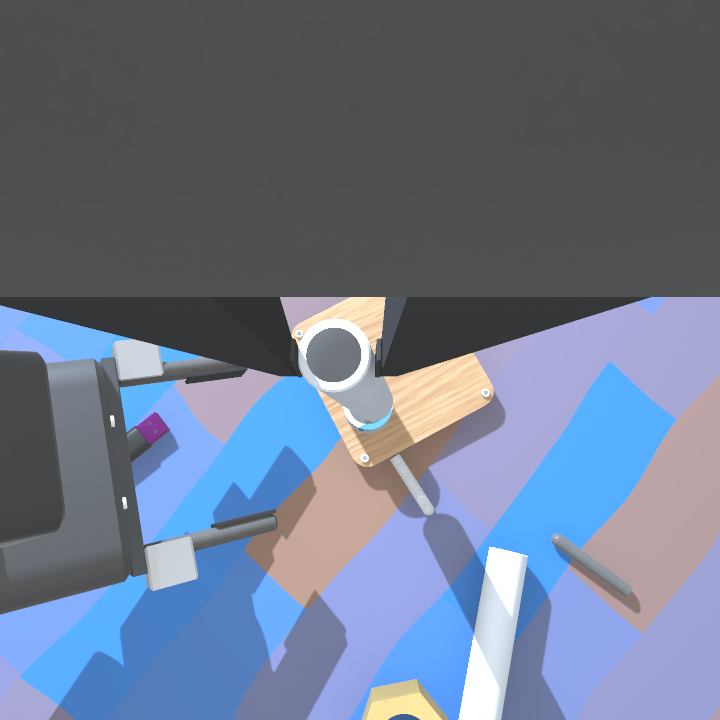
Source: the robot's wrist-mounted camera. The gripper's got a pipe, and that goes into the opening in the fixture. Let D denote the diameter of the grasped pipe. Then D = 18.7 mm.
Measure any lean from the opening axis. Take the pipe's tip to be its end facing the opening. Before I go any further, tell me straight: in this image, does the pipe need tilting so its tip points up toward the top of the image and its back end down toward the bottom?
No
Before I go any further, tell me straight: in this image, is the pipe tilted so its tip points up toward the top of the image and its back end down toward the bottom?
Yes
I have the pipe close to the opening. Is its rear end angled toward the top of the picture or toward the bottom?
Bottom
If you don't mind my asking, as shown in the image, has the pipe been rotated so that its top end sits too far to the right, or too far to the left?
Its top end sits 4.5° too far to the left.
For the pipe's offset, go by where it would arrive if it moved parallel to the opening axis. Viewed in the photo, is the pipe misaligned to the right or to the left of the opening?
Right
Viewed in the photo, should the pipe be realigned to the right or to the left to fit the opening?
Left
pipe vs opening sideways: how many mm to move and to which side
2 mm, left
